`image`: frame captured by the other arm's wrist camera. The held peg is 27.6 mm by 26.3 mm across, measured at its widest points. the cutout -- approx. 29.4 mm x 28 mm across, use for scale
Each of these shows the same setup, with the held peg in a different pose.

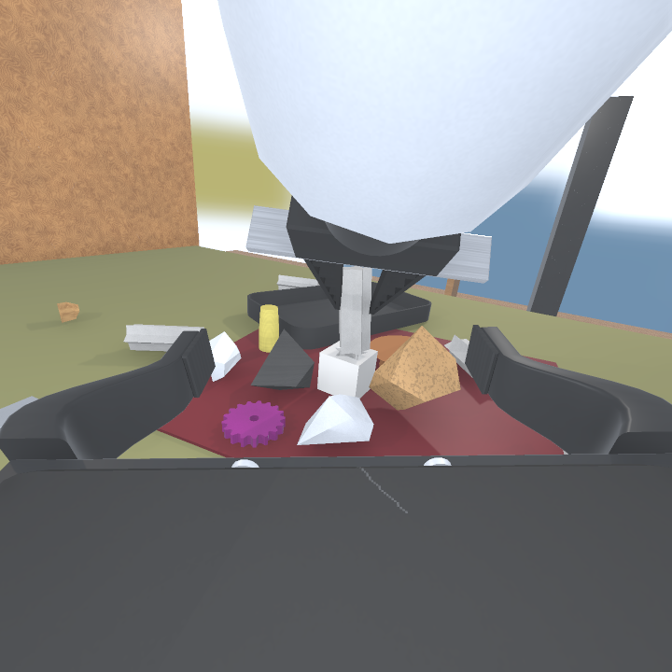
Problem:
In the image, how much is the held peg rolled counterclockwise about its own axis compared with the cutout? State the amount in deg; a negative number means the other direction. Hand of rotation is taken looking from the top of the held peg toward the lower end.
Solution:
-1

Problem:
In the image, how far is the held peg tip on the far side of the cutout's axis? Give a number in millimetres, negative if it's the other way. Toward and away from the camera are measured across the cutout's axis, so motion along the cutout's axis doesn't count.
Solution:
-3

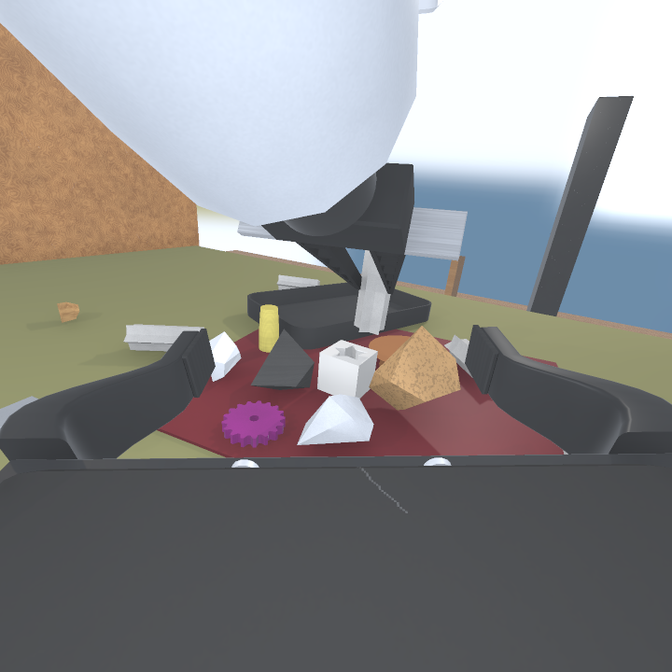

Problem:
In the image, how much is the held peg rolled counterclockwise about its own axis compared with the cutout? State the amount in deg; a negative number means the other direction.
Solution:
7

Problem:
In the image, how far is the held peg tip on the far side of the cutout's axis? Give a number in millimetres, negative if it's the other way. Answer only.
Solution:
12

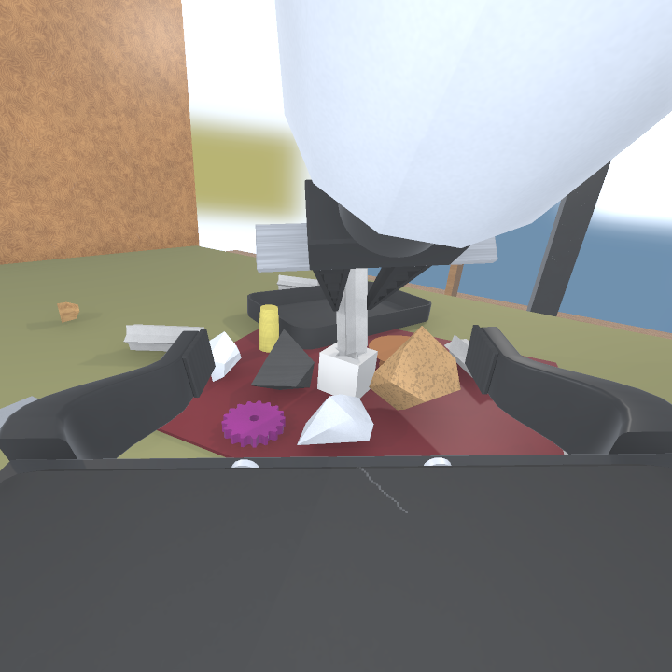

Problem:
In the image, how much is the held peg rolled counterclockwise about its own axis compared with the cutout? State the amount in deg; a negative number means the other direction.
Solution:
23

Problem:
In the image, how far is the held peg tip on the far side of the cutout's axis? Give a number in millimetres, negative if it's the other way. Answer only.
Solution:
-2

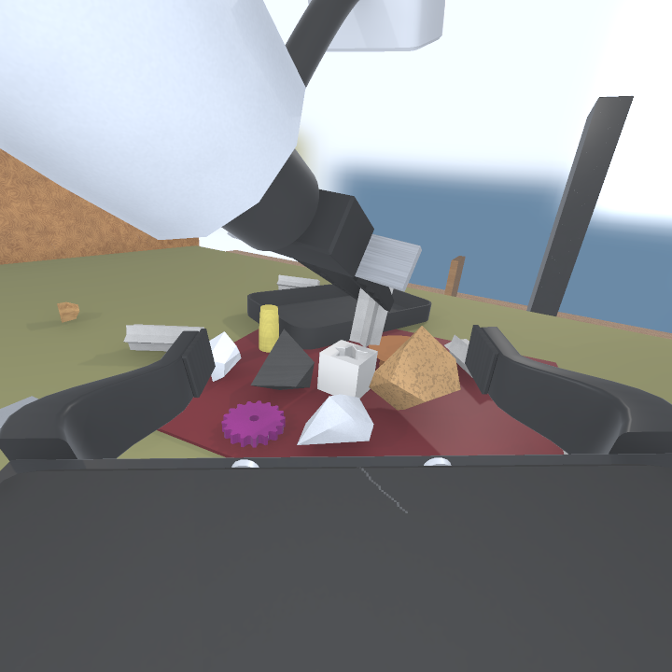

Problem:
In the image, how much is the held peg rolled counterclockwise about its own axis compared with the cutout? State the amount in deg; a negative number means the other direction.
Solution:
-24

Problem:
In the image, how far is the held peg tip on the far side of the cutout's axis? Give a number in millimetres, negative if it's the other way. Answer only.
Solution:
14

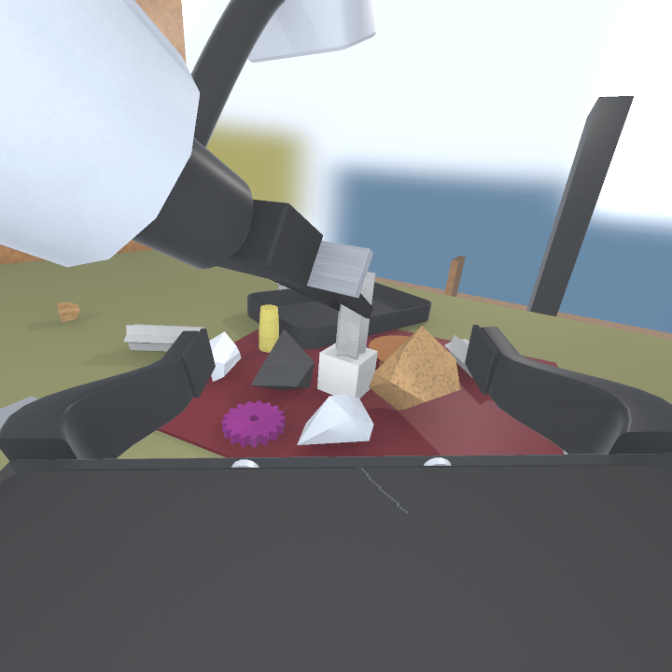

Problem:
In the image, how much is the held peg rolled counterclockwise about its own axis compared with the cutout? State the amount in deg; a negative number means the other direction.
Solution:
0

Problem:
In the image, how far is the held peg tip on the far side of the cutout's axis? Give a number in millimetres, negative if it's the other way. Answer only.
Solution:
0

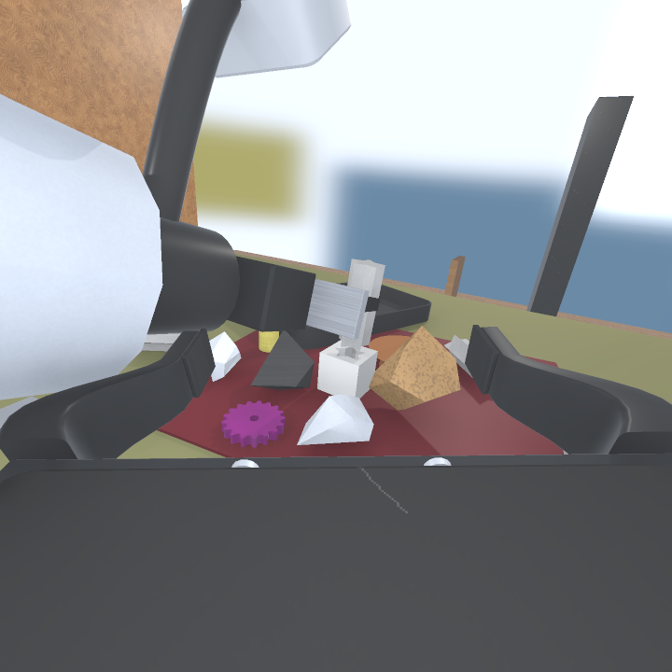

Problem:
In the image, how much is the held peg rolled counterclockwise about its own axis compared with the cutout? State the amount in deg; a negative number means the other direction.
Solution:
0

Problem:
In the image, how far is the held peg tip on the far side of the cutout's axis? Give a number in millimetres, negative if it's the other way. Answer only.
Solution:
-1

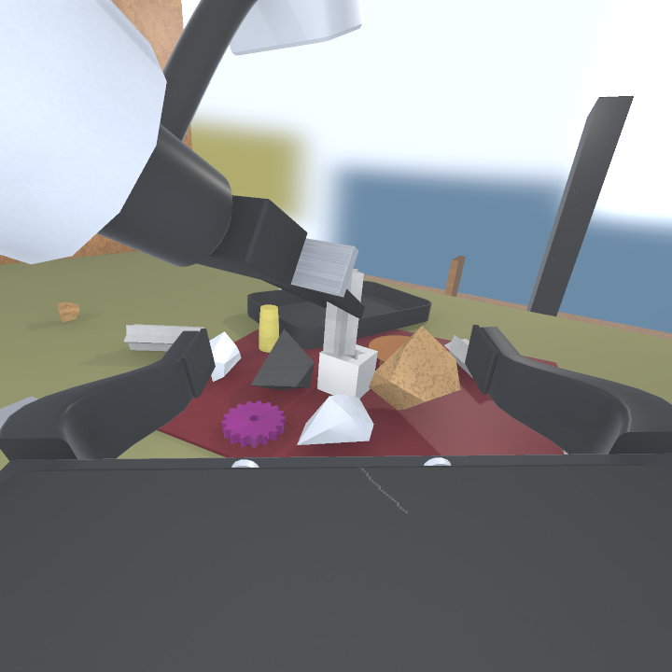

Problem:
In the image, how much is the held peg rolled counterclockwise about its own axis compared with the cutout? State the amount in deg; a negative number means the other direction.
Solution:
-28

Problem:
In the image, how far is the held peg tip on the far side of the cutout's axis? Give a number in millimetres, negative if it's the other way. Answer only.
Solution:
-3

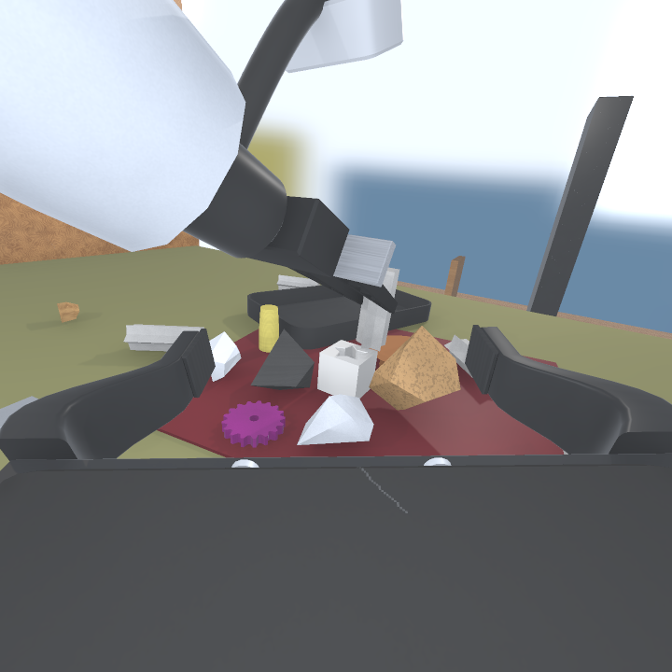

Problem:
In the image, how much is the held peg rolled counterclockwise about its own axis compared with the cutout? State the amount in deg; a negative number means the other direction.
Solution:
7

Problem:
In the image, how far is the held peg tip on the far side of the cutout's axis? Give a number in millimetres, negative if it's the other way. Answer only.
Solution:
15
